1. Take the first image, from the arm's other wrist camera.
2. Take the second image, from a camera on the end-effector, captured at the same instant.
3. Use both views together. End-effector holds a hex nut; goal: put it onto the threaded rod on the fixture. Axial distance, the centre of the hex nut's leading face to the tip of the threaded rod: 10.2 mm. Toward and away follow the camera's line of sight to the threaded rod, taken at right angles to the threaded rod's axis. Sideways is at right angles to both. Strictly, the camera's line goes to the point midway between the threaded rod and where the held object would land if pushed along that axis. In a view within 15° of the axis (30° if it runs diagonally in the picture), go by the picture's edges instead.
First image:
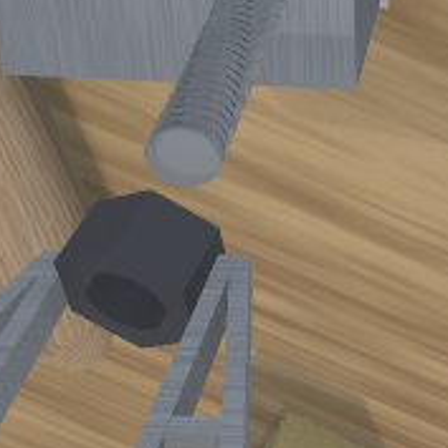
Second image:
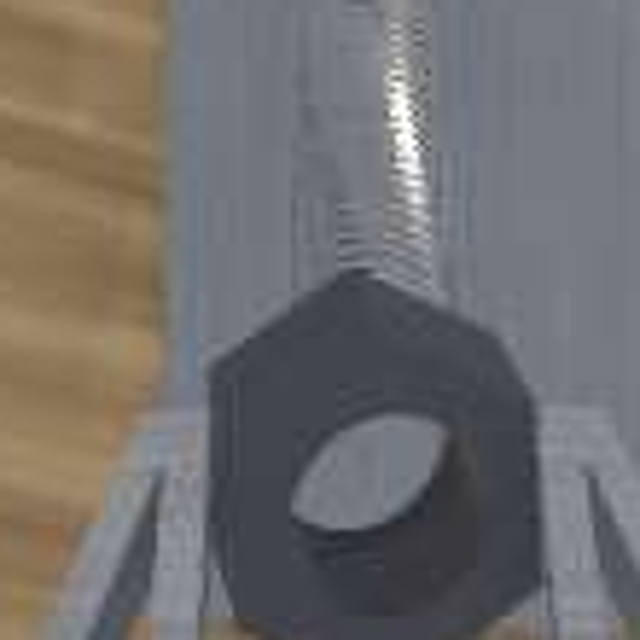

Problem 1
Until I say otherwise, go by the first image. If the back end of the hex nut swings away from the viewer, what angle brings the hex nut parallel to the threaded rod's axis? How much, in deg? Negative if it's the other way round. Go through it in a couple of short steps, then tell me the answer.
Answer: Leading end at (165, 237)
10 mm back along its center line: (117, 314)
If it were straight, that would be at (135, 308)
The difference has a component of 12.9 px away from the viewer
At about 6.24 px/mm, that's 12.9 / 6.24 = 2.1 mm
Its back end leans asin(2.1 / 10) = 12° that way, so its leading end points toward the viewer
So: -12
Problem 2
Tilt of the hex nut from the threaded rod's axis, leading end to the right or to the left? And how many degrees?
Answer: Right, 9 degrees
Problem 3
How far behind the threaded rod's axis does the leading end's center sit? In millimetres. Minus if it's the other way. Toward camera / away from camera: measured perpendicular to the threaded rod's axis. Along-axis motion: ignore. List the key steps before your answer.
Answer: The first image: leading end at (165, 237), threaded rod at (182, 160)
The second image: leading end at (352, 433), threaded rod at (370, 354)
Let g be the gap along the axis, d the offset away from the first image's camera, and s the offset to the right in the first image
s ≈ 1.8 mm
In the first image it looks 8.6 mm out along the axis: 0.73 g + 0.68 d - 0.01 s = 8.6
In the second image it looks 3.8 mm out along the axis: 0.55 g - 0.77 d - 0.33 s = 3.8
Solving: g = 10.3 mm, d = 1.6 mm
So: 1.6
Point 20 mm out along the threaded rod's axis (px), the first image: (124, 293)
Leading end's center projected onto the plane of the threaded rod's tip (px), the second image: (352, 319)
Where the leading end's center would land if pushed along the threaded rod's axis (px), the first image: (192, 173)
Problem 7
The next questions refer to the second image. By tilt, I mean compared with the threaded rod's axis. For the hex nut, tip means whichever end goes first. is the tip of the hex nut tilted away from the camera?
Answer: yes
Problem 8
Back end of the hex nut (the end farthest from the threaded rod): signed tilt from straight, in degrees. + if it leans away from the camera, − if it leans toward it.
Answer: -8°
